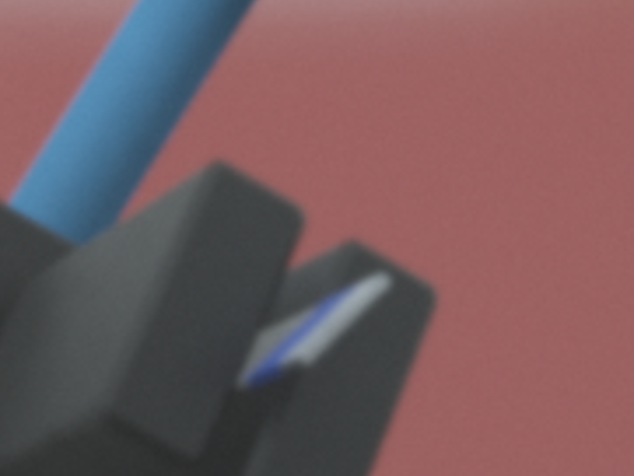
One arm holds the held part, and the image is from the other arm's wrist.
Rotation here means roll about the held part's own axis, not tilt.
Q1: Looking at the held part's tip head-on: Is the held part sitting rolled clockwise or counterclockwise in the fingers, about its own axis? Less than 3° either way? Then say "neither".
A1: Clockwise
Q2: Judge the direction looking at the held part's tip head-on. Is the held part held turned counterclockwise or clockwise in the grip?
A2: Clockwise
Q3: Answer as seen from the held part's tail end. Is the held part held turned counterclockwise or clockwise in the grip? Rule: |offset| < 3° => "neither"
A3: Counterclockwise
